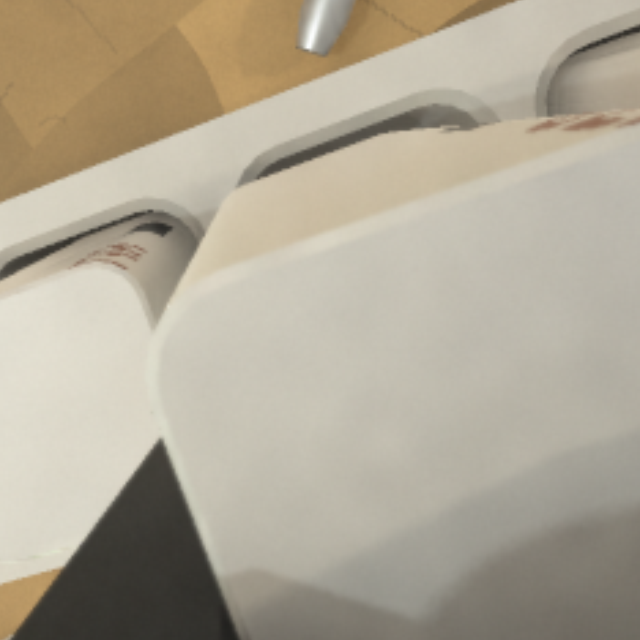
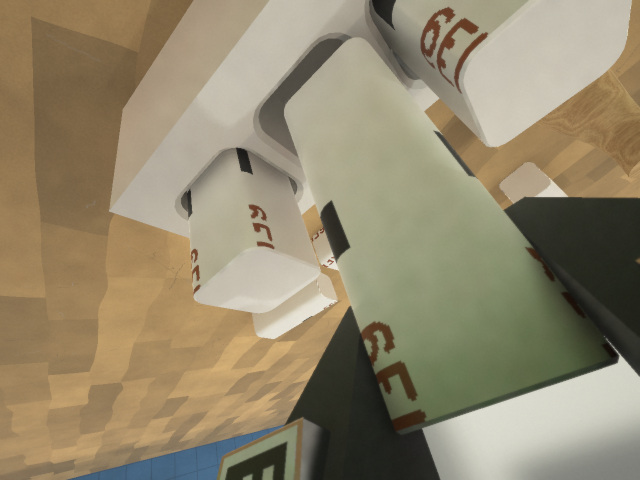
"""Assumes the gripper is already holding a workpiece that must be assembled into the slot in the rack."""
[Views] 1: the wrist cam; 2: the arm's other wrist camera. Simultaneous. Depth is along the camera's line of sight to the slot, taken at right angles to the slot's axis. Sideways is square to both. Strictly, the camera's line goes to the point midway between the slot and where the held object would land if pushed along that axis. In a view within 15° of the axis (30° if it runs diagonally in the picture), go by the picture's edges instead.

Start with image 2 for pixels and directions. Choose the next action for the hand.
Shift the workpiece 0.006 m left. Then push it straight in.
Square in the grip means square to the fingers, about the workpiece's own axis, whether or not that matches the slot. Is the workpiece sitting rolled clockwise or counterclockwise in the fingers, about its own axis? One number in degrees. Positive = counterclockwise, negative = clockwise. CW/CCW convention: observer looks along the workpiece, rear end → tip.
0
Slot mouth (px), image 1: [387, 248]
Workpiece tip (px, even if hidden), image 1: [344, 261]
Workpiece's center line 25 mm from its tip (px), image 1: [368, 291]
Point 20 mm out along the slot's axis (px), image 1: [408, 270]
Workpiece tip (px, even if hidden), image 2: [345, 107]
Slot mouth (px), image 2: [327, 117]
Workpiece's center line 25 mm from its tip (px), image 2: [374, 159]
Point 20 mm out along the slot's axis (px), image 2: [348, 156]
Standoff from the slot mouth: 0.002 m
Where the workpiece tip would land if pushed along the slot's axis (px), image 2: [343, 103]
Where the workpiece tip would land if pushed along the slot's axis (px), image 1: [343, 259]
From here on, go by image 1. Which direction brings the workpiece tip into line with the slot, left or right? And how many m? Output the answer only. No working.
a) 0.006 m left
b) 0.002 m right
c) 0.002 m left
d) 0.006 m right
d
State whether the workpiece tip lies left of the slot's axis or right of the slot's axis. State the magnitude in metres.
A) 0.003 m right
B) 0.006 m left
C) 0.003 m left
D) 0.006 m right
B
